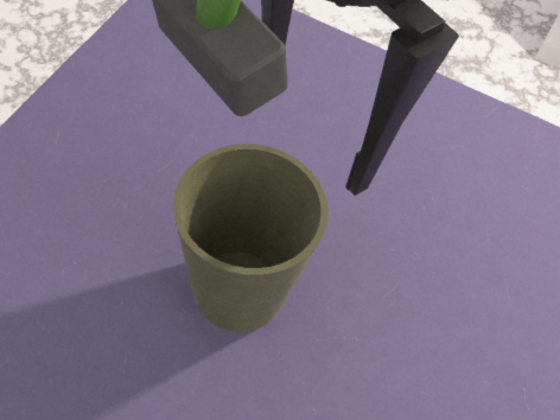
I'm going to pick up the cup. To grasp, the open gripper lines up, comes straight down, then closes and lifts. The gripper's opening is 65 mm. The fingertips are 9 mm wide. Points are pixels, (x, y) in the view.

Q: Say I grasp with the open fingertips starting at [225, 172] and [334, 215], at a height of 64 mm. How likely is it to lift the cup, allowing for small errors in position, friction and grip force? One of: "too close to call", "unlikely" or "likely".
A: unlikely
